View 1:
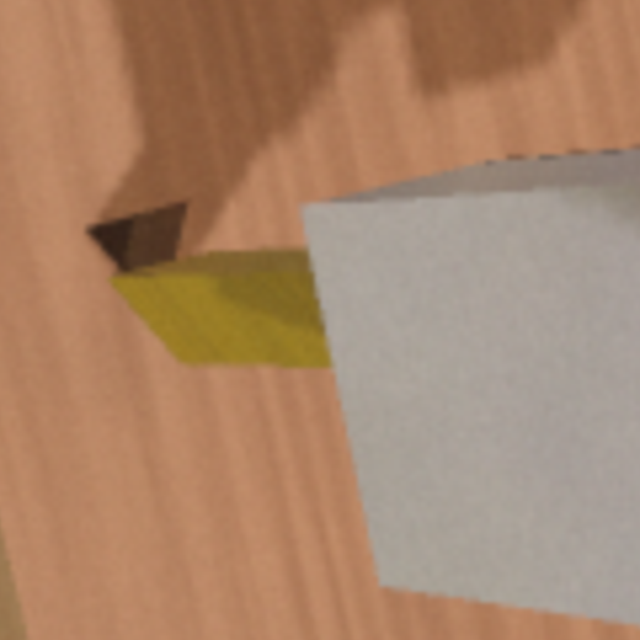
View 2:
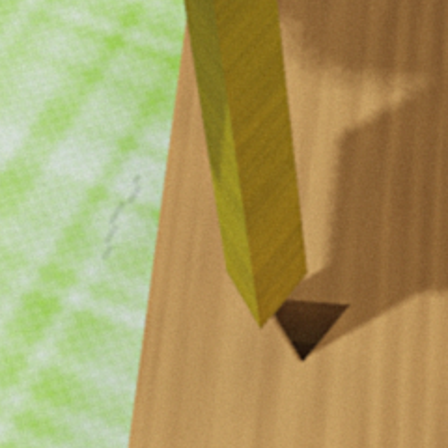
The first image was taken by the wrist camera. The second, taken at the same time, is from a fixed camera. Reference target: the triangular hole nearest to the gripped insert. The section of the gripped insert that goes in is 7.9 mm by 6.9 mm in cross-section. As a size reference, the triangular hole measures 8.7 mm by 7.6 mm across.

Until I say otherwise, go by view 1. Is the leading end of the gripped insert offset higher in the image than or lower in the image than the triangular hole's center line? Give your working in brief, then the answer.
Tip at [164, 297], triangular hole at [145, 248]
Gap along the axis ≈ 7.9 mm
Pushed straight in, it lands at [104, 302]
Its miss has a component of 49.4 px toward the bottom of the picture
Scale that way ≈ 14.4 px/mm
Offset = 49.4 / 14.4 = 3.4 mm
Final answer: lower

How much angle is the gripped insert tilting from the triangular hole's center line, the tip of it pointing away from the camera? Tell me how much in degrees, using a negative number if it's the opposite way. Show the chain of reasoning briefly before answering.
Tip at [164, 297]
20 mm back along its center line: [300, 295]
If it were straight, that would be at [333, 284]
The difference has a component of 32.7 px nearer to the camera
At about 13.39 px/mm, that's 32.7 / 13.39 = 2.4 mm
Its back end leans asin(2.4 / 20) = 7° that way, so its tip points further from the camera
Final answer: 7

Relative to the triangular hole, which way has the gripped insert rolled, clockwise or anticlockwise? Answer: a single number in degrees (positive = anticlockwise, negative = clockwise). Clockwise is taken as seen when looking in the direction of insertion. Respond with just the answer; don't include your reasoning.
-1

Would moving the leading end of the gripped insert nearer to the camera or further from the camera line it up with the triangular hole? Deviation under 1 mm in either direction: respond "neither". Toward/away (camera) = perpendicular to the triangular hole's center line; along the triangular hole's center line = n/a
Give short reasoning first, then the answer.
View 1: tip at [164, 297], triangular hole at [145, 248]
View 2: tip at [265, 292], triangular hole at [305, 321]
Let g be the gap along the axis, d the offset away from view 1's camera, and s the offset downward in view 1
s ≈ 3.4 mm
In view 1 it looks 0.9 mm out along the axis: 0.52 g + 0.85 d - 0.01 s = 0.9
In view 2 it looks 2.4 mm out along the axis: 0.59 g - 0.11 d - 0.8 s = 2.4
Solving: g = 8.0 mm, d = -3.8 mm
Final answer: further
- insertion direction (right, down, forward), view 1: [-0.63, 0.04, 0.77]
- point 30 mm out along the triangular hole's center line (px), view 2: [324, 121]
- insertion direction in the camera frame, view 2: [-0.05, 0.67, 0.74]
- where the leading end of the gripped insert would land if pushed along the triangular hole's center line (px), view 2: [261, 340]

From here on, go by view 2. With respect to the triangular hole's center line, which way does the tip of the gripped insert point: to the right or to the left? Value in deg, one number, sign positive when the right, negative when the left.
7

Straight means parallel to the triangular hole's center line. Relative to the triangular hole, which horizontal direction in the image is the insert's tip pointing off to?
Right
